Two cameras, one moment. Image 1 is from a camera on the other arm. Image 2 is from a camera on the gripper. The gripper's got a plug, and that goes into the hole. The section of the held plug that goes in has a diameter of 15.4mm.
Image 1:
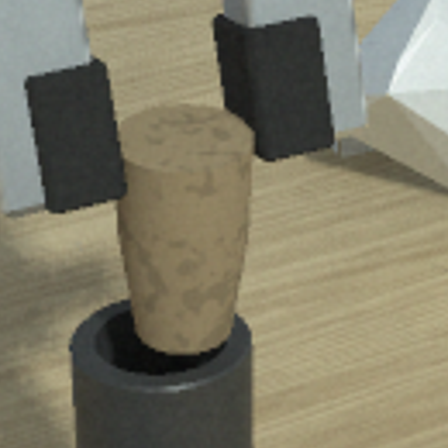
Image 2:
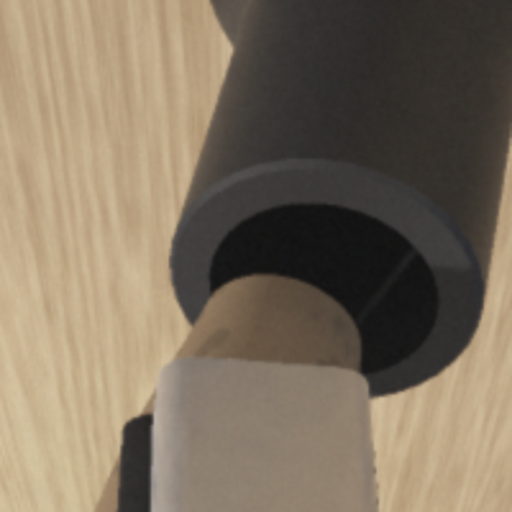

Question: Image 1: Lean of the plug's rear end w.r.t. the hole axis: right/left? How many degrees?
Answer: 1° right
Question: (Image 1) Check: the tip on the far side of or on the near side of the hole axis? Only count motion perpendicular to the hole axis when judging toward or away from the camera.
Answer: near side
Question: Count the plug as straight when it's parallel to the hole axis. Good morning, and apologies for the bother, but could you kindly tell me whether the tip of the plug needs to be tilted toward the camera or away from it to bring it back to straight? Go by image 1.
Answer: Toward
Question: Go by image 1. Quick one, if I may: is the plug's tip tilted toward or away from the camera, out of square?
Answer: Away
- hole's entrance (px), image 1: (161, 338)
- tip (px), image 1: (184, 326)
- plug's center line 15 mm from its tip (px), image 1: (183, 220)
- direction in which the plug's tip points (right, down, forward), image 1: [-0.04, 0.88, 0.47]
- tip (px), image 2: (281, 337)
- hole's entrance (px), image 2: (321, 297)
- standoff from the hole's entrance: 2.4 mm
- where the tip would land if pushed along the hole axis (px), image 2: (287, 313)
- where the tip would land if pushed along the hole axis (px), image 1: (184, 342)
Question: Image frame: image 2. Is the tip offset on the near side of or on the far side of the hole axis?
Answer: far side
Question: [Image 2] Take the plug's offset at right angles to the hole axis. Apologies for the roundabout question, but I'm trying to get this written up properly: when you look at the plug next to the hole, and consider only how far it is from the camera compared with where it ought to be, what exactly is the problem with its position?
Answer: It's too far from the camera
